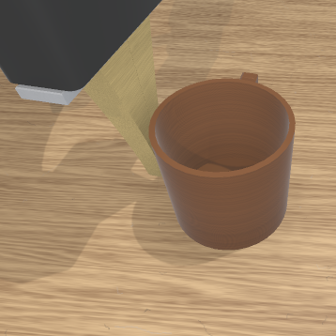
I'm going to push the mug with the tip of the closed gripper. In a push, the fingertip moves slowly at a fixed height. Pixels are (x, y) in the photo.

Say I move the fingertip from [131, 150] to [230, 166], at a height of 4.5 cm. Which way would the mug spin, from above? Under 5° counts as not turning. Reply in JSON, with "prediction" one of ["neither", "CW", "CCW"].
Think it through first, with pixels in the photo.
In the photo, it goes mostly right.
The center of mass is at [230, 165]. Projected to the push's height, it's at [229, 153].
The push's line passes below the center of mass.
Pushing right, below the center of mass, turns it counterclockwise.
Answer: {"prediction": "CCW"}
